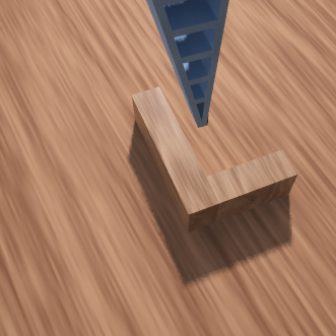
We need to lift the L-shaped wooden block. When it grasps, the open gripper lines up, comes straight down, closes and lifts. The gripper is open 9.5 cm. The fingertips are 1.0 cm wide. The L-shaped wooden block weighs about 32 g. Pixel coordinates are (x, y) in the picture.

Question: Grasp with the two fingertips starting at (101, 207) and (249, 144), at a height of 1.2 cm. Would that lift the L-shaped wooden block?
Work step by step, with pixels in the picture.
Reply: Way in: clear.
The fingers overlap it by 1.0 cm from their tips.
Width at the pads: 1.8 cm
Once gripped, the pads press on it head-on.
Weight: about 32 g
Center of mass: (199, 167), 1.2 cm horizontally from the middle of where it's gripped
The pads can hold that.
Answer: Yes
